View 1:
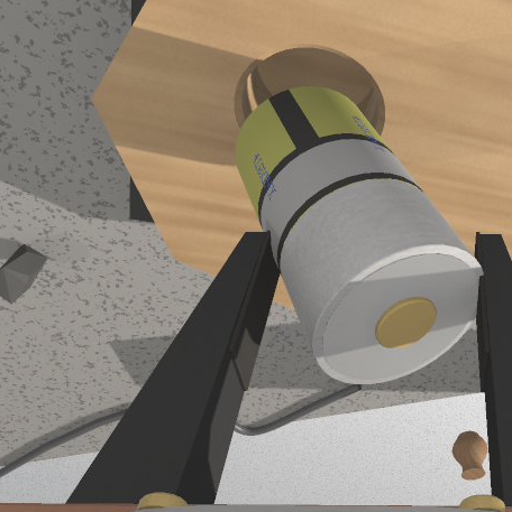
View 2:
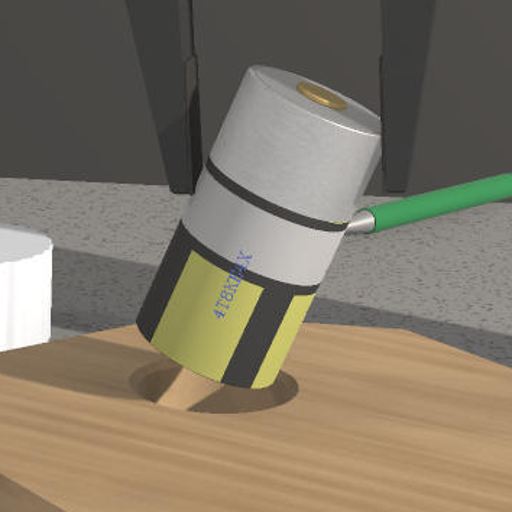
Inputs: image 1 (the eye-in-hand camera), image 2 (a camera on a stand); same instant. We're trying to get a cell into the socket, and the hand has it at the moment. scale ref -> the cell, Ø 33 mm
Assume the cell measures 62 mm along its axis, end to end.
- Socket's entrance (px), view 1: (311, 113)
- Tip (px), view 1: (303, 147)
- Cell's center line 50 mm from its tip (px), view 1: (381, 279)
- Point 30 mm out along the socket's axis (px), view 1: (300, 185)
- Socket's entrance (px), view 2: (213, 383)
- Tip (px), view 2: (205, 349)
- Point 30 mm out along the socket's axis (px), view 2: (219, 252)
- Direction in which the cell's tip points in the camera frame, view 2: [-0.40, 0.89, 0.24]
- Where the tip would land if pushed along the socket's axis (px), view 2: (203, 388)
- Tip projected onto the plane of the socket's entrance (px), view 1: (306, 127)

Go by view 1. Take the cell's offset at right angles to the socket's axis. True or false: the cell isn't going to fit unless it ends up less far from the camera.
True

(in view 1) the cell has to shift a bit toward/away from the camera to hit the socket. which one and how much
toward, 4.3 mm

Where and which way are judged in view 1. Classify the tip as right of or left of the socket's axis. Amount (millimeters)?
Left, 0.5 mm

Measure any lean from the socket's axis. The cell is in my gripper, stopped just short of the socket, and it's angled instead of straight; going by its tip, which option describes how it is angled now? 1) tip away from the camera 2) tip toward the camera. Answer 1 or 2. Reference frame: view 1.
1

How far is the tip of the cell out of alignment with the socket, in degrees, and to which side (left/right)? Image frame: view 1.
20 degrees, left

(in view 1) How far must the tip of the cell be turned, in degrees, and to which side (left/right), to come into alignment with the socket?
20 degrees, right

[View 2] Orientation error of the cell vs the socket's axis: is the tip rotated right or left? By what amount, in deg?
Left, 21°

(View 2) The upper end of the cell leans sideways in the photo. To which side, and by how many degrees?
Right, 21°
